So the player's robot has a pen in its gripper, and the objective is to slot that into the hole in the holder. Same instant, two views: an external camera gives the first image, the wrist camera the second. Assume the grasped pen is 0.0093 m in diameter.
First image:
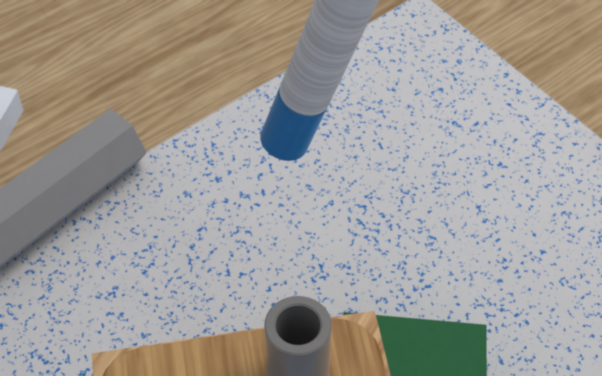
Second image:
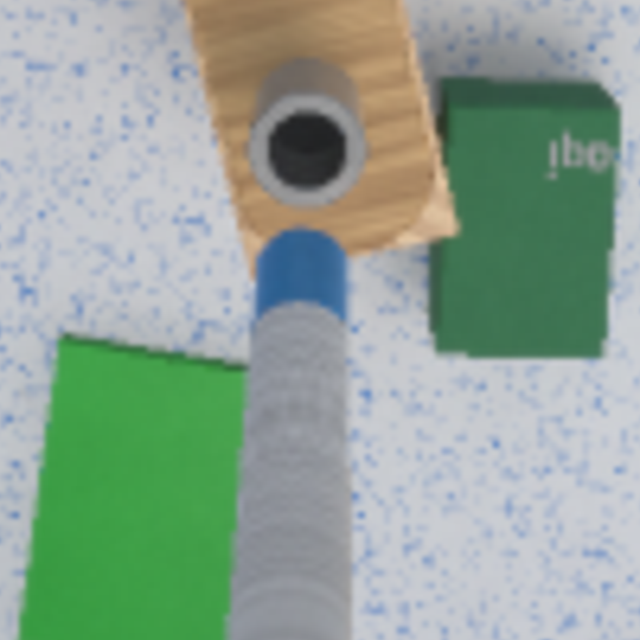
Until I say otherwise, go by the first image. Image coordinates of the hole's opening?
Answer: (298, 324)
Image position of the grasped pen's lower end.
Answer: (282, 143)
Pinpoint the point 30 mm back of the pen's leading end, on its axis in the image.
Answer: (330, 37)
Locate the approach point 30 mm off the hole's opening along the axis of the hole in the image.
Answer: (298, 255)
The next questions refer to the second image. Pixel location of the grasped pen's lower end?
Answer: (302, 262)
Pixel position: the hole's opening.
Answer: (307, 150)
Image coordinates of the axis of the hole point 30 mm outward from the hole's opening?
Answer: (305, 202)
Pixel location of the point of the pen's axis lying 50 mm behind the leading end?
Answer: (290, 586)
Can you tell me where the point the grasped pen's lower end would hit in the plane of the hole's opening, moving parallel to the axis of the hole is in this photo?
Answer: (307, 129)
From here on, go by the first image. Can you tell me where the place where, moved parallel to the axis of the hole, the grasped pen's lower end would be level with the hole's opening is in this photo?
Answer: (285, 323)
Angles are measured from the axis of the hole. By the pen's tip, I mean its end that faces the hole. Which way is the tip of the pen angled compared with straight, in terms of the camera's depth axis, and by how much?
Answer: Away from the camera, 2°
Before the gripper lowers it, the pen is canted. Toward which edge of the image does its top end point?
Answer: Right
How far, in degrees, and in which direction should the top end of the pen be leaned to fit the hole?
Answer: 16° to the left
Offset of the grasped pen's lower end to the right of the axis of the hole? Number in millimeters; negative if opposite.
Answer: -3
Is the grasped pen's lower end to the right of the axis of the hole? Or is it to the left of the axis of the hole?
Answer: Left
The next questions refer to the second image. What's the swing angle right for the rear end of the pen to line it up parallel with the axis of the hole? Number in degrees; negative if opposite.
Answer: 1
